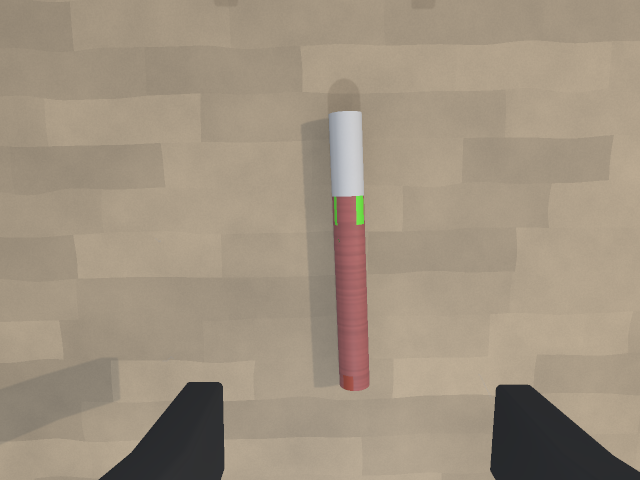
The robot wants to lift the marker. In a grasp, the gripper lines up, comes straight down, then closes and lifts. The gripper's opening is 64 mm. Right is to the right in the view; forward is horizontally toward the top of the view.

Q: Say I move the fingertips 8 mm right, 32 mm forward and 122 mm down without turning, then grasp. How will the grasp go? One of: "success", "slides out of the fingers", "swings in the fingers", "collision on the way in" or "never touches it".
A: success

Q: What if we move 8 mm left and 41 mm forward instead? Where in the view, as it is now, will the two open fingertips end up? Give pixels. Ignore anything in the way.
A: (180, 259) and (465, 261)

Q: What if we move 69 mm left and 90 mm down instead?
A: (114, 312) and (257, 314)

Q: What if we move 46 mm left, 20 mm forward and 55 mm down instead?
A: (126, 289) and (305, 291)
